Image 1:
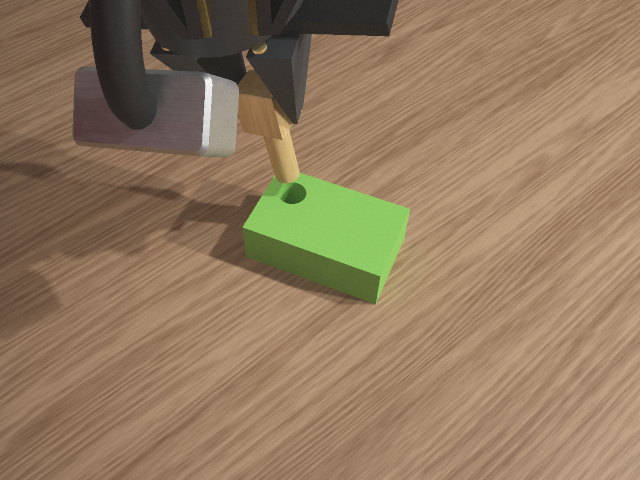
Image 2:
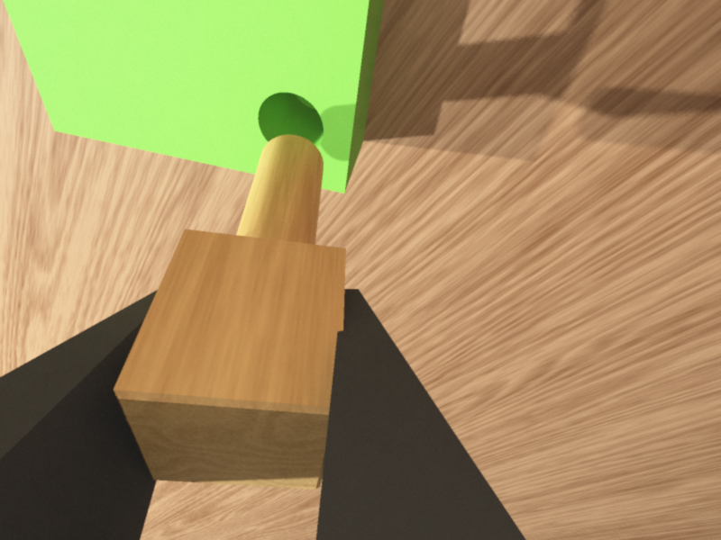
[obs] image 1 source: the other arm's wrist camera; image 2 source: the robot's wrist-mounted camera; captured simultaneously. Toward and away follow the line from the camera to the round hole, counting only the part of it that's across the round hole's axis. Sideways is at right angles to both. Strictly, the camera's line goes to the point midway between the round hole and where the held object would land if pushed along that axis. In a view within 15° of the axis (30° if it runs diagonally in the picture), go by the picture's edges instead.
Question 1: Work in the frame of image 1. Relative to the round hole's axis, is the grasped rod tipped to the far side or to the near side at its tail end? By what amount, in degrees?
Far side, 3°
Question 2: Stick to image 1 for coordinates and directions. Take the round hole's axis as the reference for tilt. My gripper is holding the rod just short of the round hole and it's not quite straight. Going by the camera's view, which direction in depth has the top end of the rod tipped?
Away from the camera
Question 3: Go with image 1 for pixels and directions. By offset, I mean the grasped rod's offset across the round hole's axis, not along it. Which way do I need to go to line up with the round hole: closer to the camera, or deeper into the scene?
Closer to the camera.
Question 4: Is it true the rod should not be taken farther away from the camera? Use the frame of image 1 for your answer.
Yes
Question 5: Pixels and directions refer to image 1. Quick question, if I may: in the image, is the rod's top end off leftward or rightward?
It is off 10° leftward.
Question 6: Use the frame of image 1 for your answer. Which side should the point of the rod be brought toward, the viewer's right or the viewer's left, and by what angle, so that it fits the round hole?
The viewer's left, 10°
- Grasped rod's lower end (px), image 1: (287, 174)
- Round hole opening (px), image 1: (292, 193)
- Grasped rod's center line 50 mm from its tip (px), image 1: (264, 88)
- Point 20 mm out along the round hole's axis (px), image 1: (291, 164)
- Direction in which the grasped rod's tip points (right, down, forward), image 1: [0.16, 0.63, 0.76]
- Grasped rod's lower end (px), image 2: (292, 163)
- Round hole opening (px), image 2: (290, 125)
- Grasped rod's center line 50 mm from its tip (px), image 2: (240, 415)
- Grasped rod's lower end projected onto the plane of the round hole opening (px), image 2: (306, 138)
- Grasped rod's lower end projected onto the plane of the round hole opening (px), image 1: (287, 187)
